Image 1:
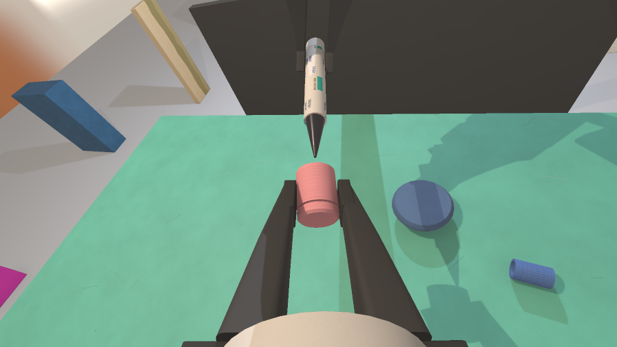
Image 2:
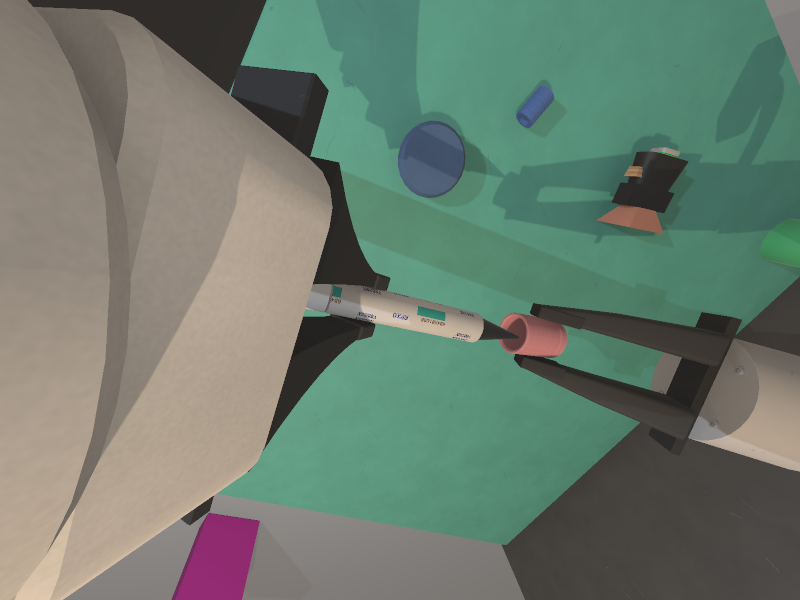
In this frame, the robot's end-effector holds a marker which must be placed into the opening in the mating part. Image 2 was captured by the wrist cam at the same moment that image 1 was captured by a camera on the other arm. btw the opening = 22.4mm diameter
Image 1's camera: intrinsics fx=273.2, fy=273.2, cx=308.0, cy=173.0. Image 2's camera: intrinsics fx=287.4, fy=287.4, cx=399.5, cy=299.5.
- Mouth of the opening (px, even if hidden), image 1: [315, 173]
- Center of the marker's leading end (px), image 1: [315, 157]
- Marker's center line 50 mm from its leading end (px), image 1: [315, 105]
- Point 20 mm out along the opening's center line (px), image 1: [313, 150]
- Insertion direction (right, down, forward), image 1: [0.04, 0.83, -0.55]
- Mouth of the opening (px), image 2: [512, 332]
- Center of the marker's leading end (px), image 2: [517, 337]
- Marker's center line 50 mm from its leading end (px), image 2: [450, 322]
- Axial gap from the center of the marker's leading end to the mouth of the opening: 5.5 mm
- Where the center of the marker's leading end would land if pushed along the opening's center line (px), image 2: [524, 338]
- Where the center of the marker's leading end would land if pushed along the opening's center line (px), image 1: [315, 163]

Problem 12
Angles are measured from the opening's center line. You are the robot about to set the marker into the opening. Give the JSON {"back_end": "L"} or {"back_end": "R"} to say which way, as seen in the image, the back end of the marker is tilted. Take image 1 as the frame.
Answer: {"back_end": "R"}

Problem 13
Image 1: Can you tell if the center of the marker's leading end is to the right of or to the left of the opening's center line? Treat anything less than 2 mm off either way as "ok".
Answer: ok

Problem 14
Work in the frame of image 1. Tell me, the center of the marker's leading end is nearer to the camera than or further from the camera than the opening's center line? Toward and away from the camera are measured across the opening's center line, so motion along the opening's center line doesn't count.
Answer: Nearer

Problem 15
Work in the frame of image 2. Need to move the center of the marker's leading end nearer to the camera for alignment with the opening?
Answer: No

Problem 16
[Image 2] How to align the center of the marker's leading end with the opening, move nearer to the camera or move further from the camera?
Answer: Further
